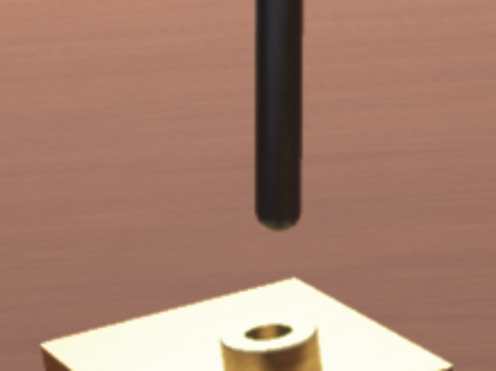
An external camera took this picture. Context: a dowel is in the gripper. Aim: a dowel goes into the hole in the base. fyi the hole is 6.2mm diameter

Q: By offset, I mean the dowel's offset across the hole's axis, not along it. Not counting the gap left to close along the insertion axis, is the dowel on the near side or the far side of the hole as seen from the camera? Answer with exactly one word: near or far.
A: far
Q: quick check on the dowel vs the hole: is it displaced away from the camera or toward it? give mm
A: away from the camera, 3 mm
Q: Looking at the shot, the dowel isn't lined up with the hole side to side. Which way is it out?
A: Right
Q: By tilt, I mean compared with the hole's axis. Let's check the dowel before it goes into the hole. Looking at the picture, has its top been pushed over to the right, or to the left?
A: Right
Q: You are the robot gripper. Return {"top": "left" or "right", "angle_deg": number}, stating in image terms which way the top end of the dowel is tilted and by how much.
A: {"top": "right", "angle_deg": 7.6}
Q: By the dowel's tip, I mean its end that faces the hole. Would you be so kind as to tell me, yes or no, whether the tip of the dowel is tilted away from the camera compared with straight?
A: No
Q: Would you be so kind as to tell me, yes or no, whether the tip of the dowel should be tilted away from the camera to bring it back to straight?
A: Yes
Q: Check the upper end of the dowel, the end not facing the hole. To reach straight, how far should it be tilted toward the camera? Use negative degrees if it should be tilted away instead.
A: 5.4°
